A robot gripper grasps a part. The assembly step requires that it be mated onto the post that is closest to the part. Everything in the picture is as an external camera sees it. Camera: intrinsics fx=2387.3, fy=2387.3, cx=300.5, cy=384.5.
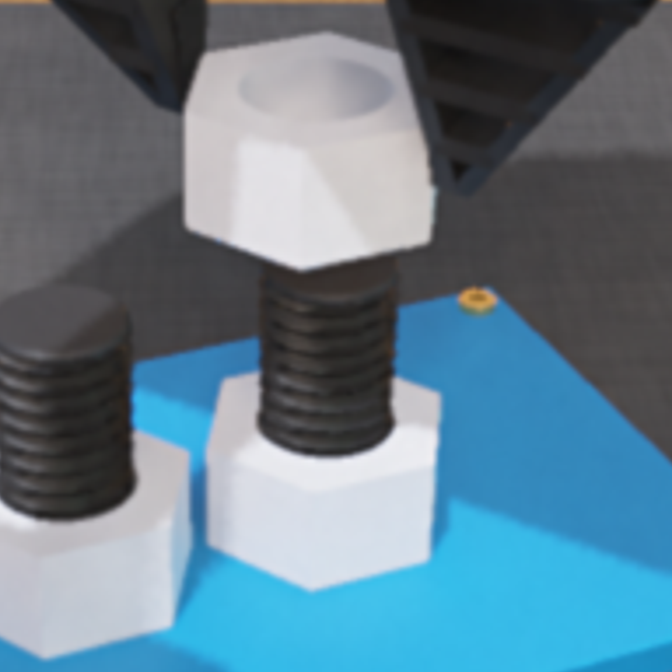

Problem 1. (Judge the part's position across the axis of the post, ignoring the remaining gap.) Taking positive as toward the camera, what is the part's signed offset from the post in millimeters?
+4.5 mm

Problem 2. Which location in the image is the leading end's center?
[314, 204]

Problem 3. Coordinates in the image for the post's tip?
[330, 263]

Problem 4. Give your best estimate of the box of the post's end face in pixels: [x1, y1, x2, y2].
[264, 232, 395, 295]

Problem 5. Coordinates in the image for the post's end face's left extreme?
[264, 261]

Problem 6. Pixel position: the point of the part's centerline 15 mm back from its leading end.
[315, 102]

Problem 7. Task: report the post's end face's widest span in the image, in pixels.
130 px

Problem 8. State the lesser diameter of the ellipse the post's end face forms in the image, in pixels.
63 px

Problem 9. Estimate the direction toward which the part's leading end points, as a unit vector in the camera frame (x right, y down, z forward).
[-0.01, 0.85, 0.52]

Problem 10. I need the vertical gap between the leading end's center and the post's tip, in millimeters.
11.5 mm

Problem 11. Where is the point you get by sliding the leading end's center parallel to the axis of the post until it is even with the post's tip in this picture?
[312, 278]

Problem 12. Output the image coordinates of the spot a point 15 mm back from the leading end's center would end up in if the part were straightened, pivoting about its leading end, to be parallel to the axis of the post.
[316, 102]
